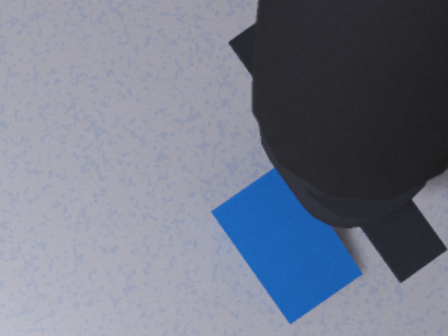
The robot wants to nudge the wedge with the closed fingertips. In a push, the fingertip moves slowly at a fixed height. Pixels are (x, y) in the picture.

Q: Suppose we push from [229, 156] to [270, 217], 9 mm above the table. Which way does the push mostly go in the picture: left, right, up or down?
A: down

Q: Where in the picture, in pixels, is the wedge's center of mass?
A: [278, 229]

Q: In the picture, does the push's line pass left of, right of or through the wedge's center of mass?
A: Through it

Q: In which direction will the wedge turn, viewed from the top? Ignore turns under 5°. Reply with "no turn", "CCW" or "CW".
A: no turn
